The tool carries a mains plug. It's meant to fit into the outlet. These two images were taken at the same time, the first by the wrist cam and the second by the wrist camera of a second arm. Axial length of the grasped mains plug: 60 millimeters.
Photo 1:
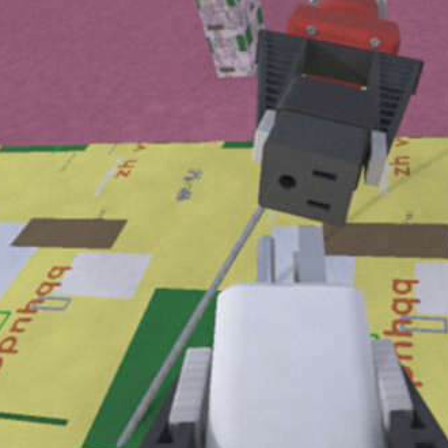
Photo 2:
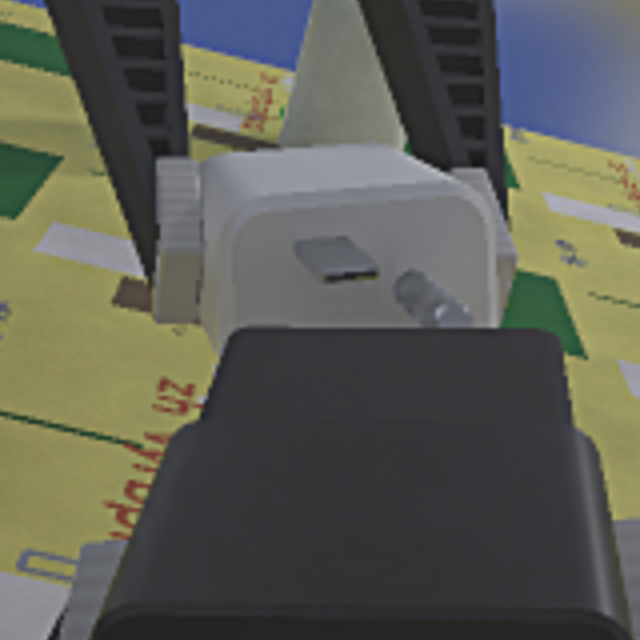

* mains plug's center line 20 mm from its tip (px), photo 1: (289, 312)
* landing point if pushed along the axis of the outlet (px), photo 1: (307, 181)
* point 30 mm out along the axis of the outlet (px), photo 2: (407, 327)
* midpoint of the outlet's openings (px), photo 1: (305, 186)
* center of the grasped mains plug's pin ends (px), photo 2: (400, 330)
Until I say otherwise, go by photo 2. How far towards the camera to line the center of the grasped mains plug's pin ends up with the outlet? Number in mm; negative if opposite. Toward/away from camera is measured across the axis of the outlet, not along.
-2.1
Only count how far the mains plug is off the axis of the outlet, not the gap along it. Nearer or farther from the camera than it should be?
nearer
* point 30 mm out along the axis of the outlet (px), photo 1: (280, 260)
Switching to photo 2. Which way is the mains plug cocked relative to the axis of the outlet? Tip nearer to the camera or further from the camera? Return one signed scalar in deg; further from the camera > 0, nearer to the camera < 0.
-12
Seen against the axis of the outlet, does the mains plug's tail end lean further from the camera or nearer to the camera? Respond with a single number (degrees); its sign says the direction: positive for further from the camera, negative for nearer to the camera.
12
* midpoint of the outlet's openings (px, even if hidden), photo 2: (395, 471)
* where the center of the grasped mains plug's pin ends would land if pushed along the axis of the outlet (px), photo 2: (389, 448)
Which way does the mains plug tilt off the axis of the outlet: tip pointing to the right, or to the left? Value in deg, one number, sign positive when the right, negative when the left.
16
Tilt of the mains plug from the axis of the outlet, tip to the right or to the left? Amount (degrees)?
16° right
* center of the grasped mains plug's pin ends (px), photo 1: (288, 239)
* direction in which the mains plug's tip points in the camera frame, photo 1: [-0.05, -0.73, 0.68]
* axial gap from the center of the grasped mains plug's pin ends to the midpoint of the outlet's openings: 24.4 mm
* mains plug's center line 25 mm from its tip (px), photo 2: (351, 280)
